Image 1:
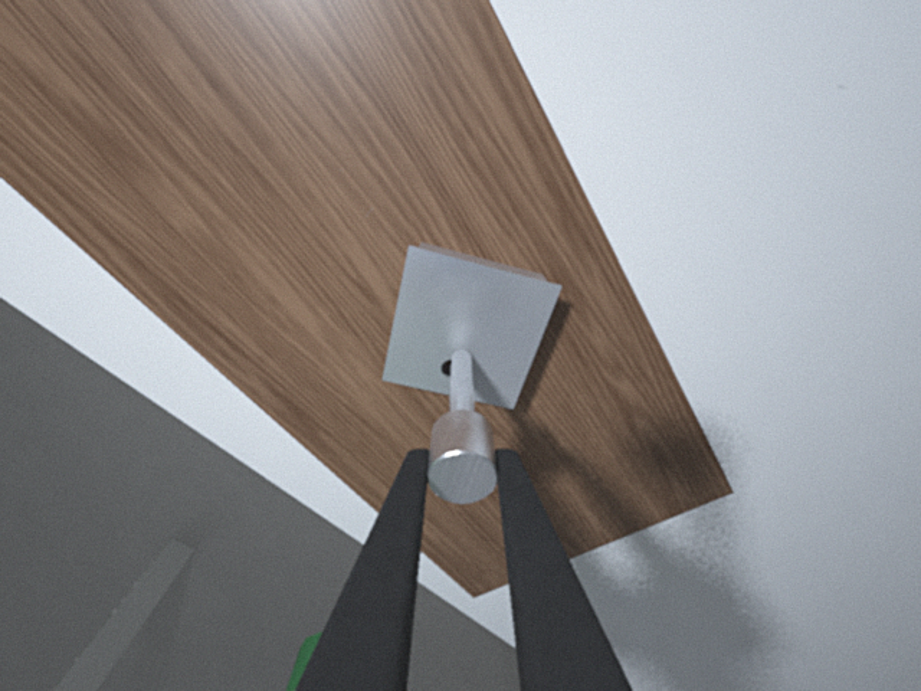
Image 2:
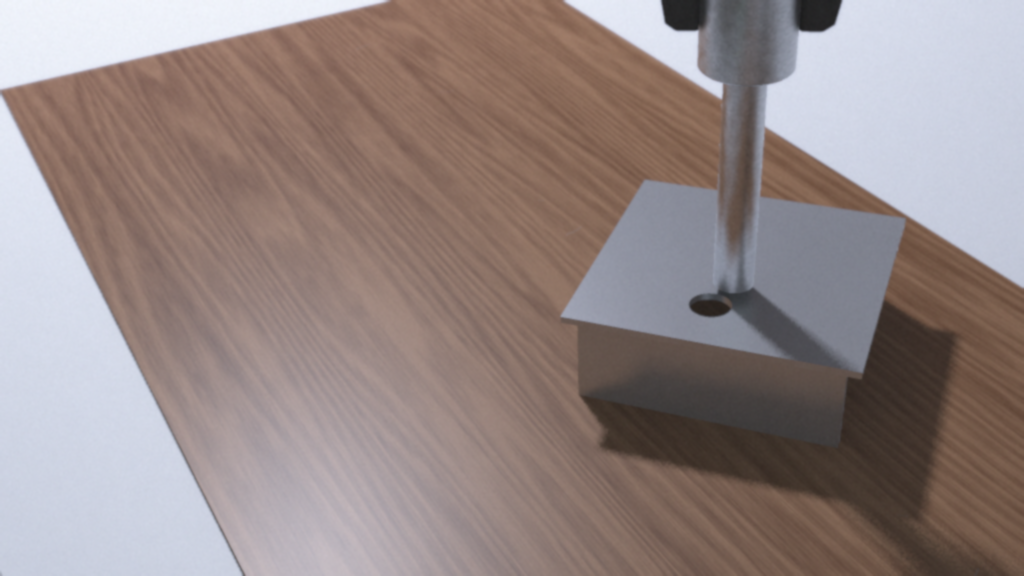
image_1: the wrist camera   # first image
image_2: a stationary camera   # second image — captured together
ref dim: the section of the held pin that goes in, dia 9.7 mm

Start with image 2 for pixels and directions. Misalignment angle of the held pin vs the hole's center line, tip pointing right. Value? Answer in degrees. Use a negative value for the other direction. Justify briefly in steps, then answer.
Tip at (733, 282)
50 mm back along its center line: (744, 92)
If it were straight, that would be at (744, 92)
The difference has a component of 0.0 px right
At about 4.6 px/mm, that's 0.0 / 4.6 = 0.0 mm
Its tail end leans asin(0.0 / 50) = 0° that way
=> 0

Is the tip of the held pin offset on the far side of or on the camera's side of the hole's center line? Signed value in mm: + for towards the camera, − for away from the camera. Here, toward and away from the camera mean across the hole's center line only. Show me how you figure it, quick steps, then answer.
Image 2: tip at (733, 282), hole at (710, 305)
Image 1: tip at (461, 358), hole at (450, 368)
Let g be the gap along the axis, d the offset away from image 2's camera, and s the offset to the right in image 2
s ≈ 5.1 mm
In image 2 it looks 5.8 mm out along the axis: 0.83 g + 0.56 d - 0.01 s = 5.8
In image 1 it looks -5.2 mm out along the axis: 0.49 g - 0.87 d - 0.01 s = -5.2
Solving: g = 2.2 mm, d = 7.2 mm
=> -7.2
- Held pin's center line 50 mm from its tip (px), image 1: (462, 422)
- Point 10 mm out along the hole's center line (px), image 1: (450, 379)
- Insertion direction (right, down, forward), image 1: [0.00, -0.44, 0.90]
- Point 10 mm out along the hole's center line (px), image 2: (712, 269)
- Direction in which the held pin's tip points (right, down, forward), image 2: [0.04, 0.83, 0.55]
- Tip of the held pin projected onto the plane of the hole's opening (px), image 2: (732, 289)
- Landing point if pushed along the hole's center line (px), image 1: (461, 356)
